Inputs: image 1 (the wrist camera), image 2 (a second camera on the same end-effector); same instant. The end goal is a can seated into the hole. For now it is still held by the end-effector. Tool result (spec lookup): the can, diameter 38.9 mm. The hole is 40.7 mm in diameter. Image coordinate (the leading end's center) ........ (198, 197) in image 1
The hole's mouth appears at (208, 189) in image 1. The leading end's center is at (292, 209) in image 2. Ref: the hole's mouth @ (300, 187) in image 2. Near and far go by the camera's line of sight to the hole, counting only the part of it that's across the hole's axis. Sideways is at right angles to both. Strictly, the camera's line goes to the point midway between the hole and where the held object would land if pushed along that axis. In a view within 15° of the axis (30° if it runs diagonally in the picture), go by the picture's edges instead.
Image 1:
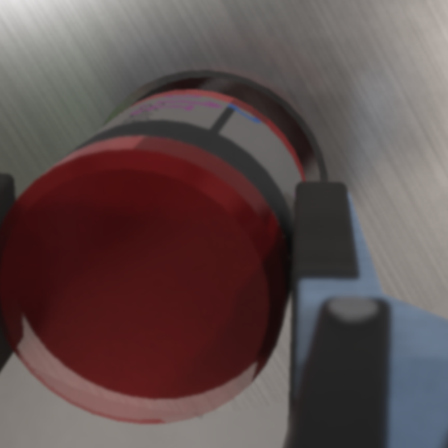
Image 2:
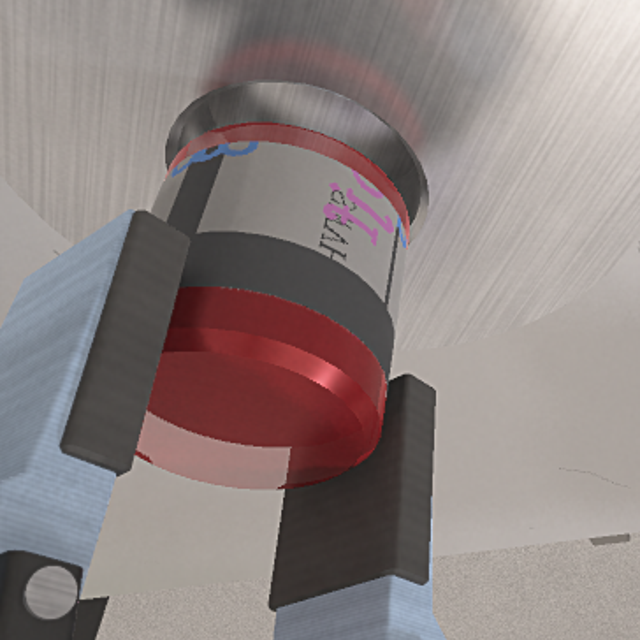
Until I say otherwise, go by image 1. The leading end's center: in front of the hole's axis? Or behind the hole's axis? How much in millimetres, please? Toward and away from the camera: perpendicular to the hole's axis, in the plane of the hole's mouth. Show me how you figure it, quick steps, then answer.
Image 1: leading end at (198, 197), hole at (208, 189)
Image 2: leading end at (292, 209), hole at (300, 187)
Let g be the gap along the axis, d the offset away from image 1's camera, and s the offset to the right in image 1
s ≈ -0.8 mm
In image 1 it looks 2.0 mm out along the axis: 0.35 g + 0.94 d + 0.01 s = 2.0
In image 2 it looks 3.7 mm out along the axis: 0.71 g + 0.33 d + 0.63 s = 3.7
Solving: g = 6.0 mm, d = -0.1 mm
=> 0.1 mm in front

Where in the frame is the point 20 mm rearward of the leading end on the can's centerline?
(172, 237)

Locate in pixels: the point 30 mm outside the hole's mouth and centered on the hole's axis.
(171, 250)

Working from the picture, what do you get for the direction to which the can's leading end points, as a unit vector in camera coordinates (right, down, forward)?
[0.04, -0.27, 0.96]

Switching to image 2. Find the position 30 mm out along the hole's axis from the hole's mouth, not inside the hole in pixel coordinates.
(263, 325)

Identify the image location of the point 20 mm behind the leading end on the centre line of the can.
(267, 301)

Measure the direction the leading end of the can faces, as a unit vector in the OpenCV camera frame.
[0.00, -0.78, 0.63]

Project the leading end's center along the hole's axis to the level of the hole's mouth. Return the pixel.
(299, 184)

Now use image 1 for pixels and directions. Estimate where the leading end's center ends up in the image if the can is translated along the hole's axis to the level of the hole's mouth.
(204, 186)

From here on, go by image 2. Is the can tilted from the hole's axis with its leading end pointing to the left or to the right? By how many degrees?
0°
